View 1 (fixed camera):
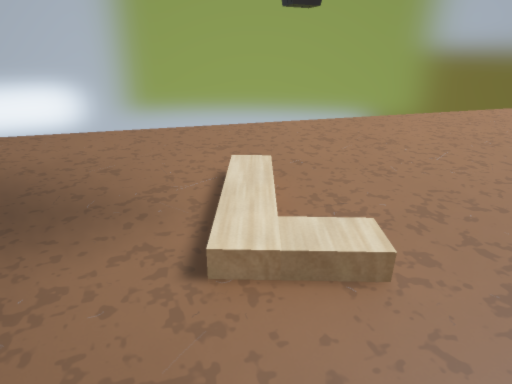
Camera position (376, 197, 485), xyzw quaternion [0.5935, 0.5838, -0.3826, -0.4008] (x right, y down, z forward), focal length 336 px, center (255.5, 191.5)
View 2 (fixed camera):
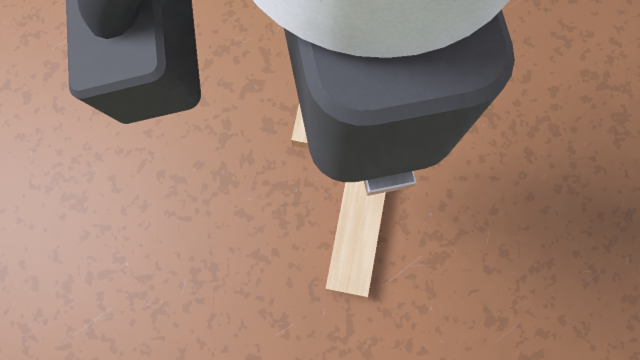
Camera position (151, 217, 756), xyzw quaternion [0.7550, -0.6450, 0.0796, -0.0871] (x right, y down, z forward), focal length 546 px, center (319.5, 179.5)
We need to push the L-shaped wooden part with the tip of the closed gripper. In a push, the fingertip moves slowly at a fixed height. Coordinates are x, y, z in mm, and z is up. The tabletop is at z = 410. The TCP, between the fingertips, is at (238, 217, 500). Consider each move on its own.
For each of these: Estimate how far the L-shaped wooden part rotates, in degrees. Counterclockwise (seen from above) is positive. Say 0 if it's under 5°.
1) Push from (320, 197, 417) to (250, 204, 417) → 0
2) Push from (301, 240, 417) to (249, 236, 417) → 20
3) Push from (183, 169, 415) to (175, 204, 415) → -17
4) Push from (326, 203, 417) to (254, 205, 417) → 0
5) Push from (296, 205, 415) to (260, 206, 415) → 0
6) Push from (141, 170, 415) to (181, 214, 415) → -14
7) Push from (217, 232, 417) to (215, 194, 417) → 23
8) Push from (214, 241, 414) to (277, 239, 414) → -22
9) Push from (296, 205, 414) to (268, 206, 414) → 0
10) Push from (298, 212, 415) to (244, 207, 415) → 0
